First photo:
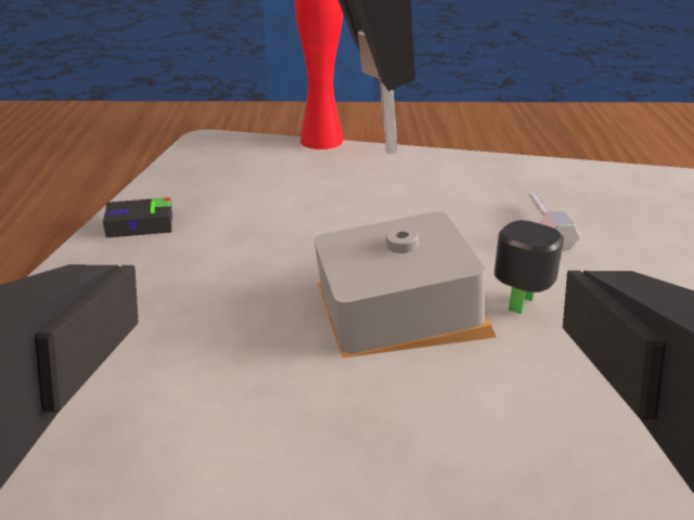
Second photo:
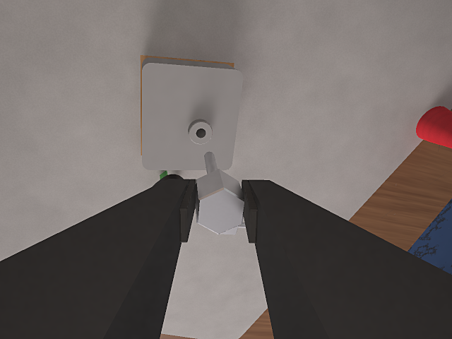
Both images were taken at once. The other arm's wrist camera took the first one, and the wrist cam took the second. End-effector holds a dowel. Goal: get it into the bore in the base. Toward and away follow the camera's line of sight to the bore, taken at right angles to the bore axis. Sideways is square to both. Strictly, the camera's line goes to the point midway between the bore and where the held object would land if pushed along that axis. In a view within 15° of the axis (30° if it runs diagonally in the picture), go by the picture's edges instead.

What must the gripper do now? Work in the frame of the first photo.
Swing the dowel's tail end 7° away from the camera, pivoting on its tip. Move the dowel 2 mm right and 4 mm away from the camera. Then push it straight in.

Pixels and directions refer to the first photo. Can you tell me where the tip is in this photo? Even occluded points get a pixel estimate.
(391, 150)

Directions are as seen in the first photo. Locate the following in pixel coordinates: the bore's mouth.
(402, 234)

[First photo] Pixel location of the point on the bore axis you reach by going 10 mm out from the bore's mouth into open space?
(400, 215)

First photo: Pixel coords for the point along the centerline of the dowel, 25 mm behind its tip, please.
(387, 95)

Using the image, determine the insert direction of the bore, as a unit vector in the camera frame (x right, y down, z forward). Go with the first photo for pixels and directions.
[0.10, 0.84, 0.53]

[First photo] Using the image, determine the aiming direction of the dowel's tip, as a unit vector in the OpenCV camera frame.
[0.10, 0.77, 0.63]

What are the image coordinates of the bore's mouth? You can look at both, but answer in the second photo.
(201, 133)

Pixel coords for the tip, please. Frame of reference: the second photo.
(209, 156)

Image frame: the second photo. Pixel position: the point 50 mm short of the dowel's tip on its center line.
(220, 209)

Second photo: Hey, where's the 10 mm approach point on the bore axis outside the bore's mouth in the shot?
(203, 138)

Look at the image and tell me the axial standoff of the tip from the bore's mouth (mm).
42 mm

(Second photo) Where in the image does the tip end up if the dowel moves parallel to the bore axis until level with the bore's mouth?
(196, 129)

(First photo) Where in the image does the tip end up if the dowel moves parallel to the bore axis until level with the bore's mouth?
(398, 239)
